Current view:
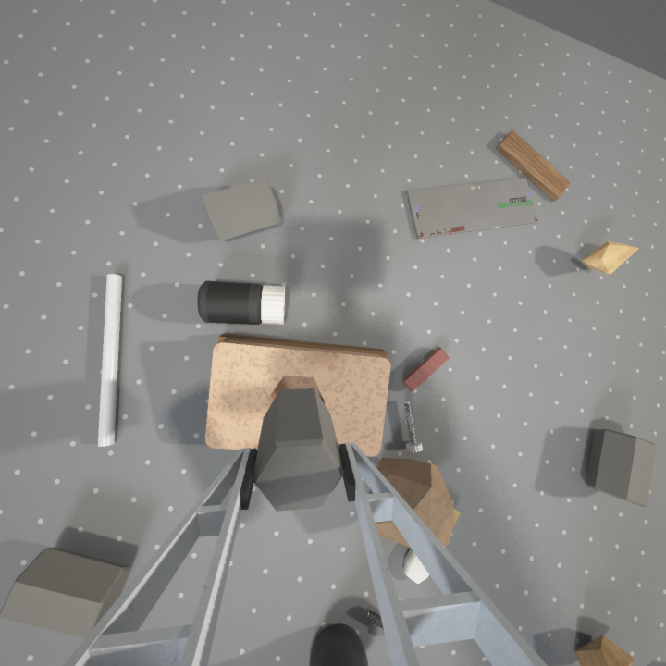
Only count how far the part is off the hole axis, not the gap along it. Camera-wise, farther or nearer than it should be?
Nearer
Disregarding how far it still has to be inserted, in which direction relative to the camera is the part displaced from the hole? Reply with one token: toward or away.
toward
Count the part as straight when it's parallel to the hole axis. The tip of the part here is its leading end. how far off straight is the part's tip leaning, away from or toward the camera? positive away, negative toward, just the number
-10°
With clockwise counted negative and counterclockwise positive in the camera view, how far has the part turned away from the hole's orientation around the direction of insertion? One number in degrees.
+6°
